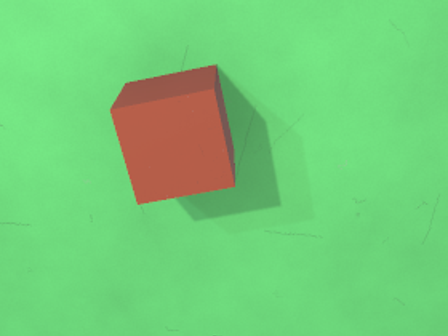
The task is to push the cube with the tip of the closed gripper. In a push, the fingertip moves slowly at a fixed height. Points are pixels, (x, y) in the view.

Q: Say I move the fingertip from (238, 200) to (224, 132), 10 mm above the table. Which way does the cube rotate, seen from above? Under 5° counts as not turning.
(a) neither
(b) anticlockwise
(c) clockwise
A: b
